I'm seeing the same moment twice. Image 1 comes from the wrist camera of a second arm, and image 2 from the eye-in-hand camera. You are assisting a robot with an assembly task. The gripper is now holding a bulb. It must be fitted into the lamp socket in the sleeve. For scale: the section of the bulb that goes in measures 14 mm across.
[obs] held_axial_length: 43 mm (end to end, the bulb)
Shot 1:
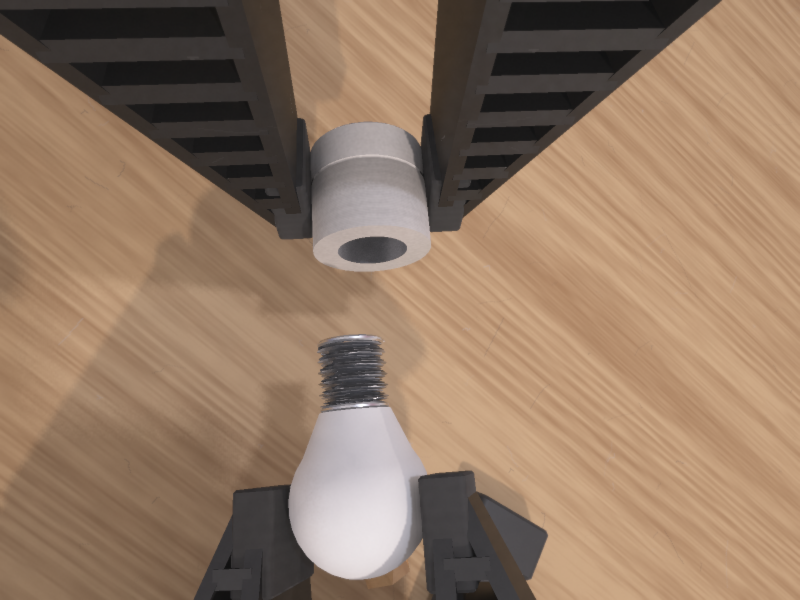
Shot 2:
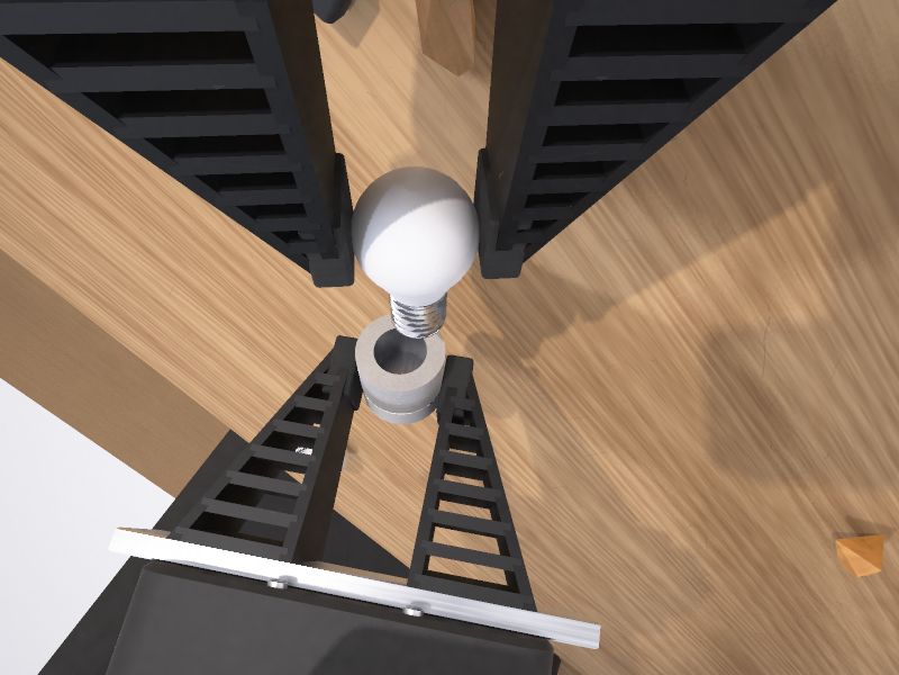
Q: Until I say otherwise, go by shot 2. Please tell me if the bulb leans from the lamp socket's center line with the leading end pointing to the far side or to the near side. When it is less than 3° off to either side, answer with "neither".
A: neither
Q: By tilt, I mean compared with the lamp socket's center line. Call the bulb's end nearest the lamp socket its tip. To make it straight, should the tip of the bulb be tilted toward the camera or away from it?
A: The tip should be tilted 2° away from the camera.
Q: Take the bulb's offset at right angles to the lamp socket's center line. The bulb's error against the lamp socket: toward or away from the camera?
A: Toward
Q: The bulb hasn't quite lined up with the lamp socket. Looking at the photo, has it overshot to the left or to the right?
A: It has overshot to the right.
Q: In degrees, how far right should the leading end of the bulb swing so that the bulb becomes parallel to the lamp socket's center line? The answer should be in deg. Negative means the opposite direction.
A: 0
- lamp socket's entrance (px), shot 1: (372, 250)
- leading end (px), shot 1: (350, 340)
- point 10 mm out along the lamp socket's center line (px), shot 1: (375, 294)
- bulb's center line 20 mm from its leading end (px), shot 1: (357, 442)
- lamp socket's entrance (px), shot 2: (400, 350)
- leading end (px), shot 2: (418, 317)
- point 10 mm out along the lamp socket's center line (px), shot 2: (398, 332)
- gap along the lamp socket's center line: 20 mm
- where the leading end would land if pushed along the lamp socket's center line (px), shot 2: (420, 354)
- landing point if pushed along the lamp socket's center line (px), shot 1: (346, 251)
